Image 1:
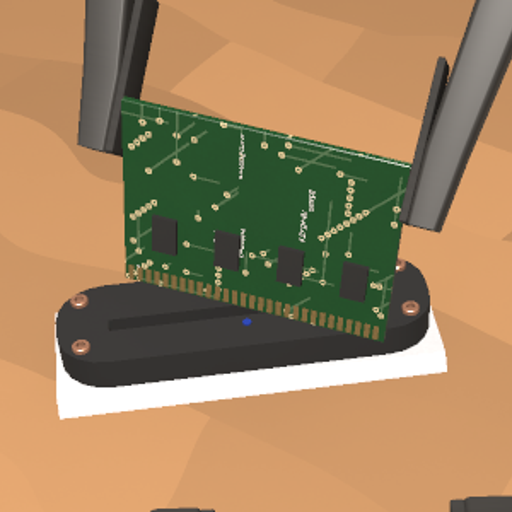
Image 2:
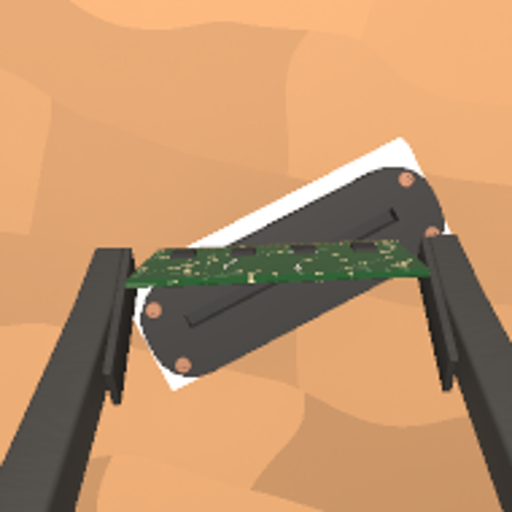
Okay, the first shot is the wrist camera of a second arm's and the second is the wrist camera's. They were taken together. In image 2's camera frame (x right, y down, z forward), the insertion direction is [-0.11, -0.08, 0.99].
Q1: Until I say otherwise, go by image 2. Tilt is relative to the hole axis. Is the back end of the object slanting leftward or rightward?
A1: It slants leftward.
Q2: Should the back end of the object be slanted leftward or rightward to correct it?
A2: It should be slanted rightward.
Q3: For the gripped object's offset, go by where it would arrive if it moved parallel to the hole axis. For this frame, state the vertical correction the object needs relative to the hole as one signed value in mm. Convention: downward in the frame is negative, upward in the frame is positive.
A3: -6.0 mm
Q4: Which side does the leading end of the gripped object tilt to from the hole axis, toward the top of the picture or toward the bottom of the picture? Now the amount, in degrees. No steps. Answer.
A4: up, 3°
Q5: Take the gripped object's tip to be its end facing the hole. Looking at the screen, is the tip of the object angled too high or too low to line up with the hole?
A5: Too high
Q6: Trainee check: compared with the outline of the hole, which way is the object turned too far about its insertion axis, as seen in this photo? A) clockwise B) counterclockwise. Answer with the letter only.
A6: A
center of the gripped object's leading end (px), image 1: (254, 308)
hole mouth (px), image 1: (244, 309)
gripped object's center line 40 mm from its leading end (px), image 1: (264, 147)
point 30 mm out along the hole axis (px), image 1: (234, 197)
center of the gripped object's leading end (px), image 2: (276, 247)
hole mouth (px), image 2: (292, 267)
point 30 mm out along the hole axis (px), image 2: (310, 283)
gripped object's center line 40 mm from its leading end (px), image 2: (277, 275)
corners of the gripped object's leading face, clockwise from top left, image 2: (162, 248), (390, 239), (390, 246), (162, 254)
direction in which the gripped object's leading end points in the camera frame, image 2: [0.00, -0.13, 0.99]
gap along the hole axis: 0.0062 m
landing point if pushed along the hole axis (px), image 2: (274, 245)
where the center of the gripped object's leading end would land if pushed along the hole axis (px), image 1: (256, 330)
